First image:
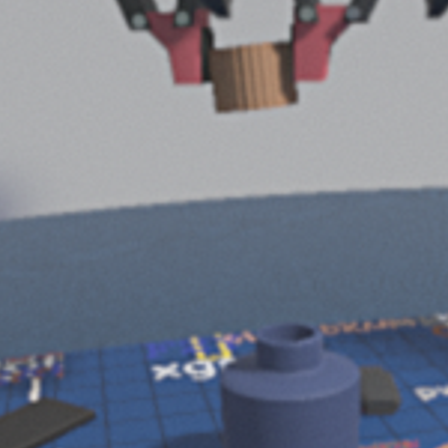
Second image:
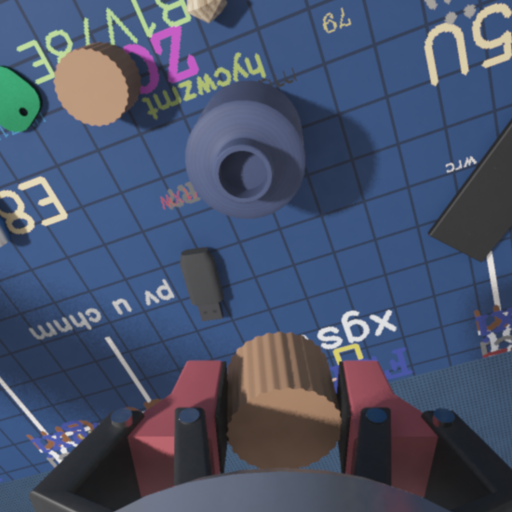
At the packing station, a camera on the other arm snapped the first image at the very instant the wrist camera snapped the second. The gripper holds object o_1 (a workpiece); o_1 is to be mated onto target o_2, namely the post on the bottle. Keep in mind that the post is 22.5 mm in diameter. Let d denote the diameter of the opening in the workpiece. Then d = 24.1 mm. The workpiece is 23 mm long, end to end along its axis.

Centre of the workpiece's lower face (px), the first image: (257, 107)
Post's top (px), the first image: (288, 332)
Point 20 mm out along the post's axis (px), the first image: (286, 275)
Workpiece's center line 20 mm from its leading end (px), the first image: (250, 52)
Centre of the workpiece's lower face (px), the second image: (278, 373)
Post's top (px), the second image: (243, 175)
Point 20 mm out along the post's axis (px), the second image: (239, 194)
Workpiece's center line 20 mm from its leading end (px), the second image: (284, 424)
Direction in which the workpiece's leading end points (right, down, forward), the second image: [-0.09, -0.53, 0.84]
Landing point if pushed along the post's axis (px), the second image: (279, 257)
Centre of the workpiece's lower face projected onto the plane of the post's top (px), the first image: (262, 302)

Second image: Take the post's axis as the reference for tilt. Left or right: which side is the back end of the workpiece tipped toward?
Right

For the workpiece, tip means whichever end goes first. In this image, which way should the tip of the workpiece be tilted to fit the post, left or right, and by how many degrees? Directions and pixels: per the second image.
Right, 5 degrees

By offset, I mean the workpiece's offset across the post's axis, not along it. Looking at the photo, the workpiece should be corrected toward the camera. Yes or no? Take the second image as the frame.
Yes

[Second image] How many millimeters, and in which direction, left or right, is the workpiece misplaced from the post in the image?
17 mm, right

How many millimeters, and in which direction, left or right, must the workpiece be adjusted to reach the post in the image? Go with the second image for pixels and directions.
17 mm, left
